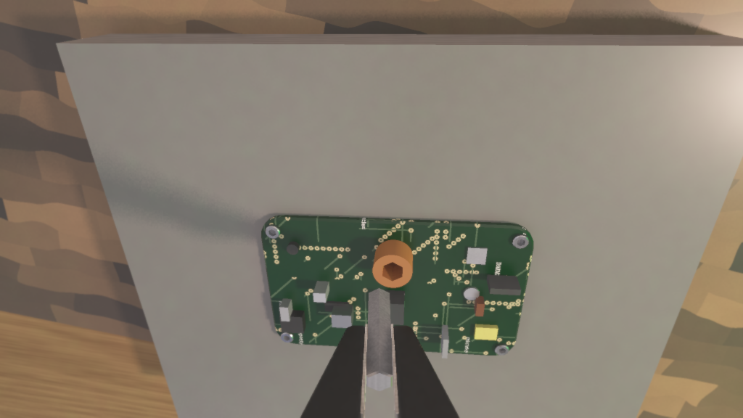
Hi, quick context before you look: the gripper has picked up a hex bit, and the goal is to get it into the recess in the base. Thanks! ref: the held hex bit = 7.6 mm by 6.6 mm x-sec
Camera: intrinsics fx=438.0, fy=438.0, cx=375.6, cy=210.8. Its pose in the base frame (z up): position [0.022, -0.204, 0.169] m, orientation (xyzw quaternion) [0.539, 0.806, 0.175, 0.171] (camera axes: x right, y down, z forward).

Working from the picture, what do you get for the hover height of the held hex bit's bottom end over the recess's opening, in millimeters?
17.6 mm

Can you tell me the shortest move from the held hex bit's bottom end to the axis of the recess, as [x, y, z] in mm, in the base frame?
[1.3, 4.1, 0.0]

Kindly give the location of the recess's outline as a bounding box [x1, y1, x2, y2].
[382, 262, 402, 280]

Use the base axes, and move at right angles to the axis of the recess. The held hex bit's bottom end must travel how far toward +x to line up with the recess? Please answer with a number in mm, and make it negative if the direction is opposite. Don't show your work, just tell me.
1.3

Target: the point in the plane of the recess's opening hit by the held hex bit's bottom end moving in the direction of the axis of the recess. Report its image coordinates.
[383, 264]

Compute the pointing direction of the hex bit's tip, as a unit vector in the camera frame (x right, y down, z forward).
[0.00, -0.47, 0.88]

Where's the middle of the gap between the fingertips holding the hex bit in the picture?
[379, 331]

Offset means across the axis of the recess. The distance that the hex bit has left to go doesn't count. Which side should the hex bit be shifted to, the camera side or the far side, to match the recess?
The far side, 2.5 mm.

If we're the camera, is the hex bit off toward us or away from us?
toward us

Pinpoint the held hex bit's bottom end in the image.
[379, 296]

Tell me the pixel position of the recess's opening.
[392, 271]

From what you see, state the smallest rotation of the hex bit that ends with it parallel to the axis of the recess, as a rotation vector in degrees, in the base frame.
[4, 2, 0]

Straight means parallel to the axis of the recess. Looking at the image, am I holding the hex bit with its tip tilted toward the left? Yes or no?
Yes

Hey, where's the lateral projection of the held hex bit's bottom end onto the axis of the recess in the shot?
[389, 304]

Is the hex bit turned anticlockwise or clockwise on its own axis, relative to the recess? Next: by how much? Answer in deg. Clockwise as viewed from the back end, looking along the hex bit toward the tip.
0°

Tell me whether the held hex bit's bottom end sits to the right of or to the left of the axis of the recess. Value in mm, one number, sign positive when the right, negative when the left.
-3.5

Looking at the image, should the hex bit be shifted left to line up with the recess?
No
